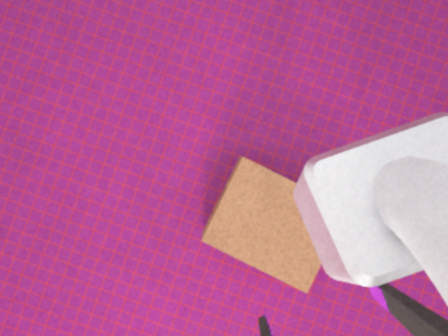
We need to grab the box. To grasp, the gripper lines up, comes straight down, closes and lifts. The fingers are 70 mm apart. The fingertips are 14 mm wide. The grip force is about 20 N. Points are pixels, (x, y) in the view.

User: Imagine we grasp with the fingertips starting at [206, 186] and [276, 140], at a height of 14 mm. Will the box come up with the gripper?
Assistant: No.
